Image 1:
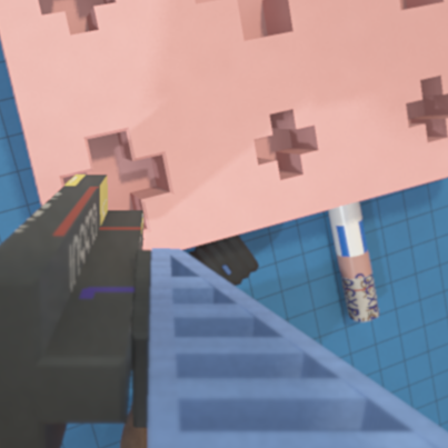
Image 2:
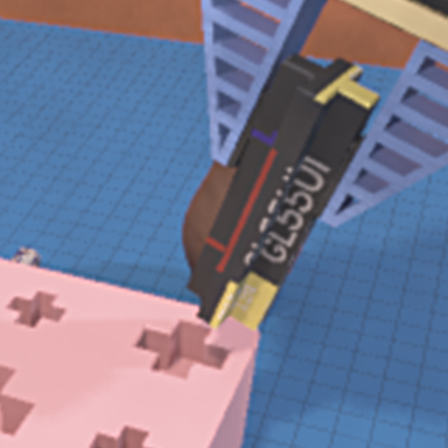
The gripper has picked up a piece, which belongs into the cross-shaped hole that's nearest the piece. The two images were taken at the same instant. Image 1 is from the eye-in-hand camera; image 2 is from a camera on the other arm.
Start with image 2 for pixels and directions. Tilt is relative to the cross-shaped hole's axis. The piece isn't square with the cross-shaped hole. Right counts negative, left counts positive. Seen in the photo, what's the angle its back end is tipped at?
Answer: -14°

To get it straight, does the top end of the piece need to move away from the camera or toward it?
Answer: Away

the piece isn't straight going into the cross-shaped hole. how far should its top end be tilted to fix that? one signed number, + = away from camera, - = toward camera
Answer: +4°

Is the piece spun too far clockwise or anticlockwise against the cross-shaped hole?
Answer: clockwise

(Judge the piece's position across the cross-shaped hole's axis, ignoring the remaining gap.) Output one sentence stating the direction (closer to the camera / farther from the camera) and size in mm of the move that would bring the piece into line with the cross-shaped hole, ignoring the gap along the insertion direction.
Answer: Move it 2.5 mm closer to the camera.

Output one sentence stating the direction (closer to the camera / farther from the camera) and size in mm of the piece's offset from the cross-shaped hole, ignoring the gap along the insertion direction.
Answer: The piece is 2.5 mm farther from the camera.

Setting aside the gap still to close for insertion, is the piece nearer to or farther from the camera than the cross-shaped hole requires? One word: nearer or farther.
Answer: farther

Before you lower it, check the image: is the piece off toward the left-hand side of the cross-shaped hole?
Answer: No

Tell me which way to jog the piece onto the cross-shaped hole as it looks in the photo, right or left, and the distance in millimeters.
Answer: Left, 10.3 millimeters
